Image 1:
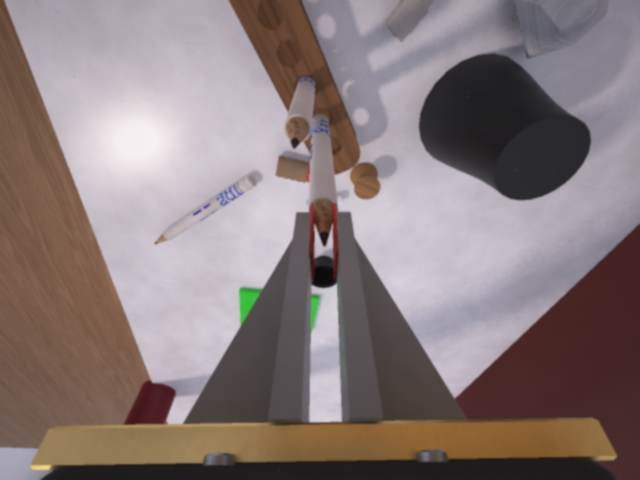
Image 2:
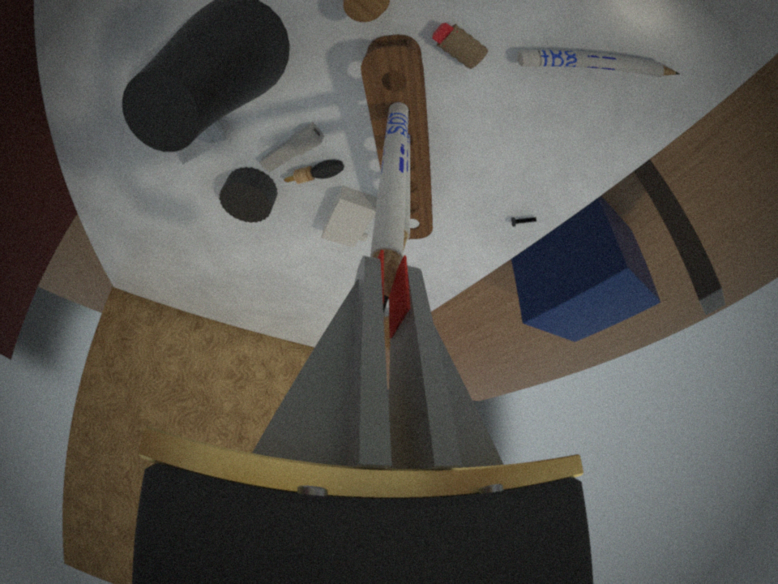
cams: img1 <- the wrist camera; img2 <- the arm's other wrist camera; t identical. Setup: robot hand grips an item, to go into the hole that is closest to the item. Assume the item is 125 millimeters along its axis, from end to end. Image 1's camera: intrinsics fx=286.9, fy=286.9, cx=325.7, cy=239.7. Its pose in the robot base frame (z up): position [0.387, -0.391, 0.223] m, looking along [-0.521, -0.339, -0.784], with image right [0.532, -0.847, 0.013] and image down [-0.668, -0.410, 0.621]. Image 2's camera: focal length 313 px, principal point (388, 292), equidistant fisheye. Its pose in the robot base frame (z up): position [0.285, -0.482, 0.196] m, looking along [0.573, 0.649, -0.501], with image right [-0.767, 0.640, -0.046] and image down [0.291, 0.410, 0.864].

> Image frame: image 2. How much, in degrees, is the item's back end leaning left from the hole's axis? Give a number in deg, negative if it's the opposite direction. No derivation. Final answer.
1

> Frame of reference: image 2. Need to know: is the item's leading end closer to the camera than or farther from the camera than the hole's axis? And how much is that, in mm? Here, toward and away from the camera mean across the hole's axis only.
2 mm closer
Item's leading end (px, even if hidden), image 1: (320, 122)
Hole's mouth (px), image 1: (320, 118)
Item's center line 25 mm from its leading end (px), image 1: (320, 135)
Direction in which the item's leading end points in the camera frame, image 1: [-0.03, -0.62, 0.78]
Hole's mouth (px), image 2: (397, 112)
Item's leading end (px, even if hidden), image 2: (398, 109)
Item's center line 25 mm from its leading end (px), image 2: (396, 131)
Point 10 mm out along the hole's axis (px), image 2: (396, 120)
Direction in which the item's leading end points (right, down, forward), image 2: [0.06, -0.86, 0.50]
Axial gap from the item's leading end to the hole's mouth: 0 mm
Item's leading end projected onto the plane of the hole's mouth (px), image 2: (398, 109)
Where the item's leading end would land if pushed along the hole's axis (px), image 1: (320, 122)
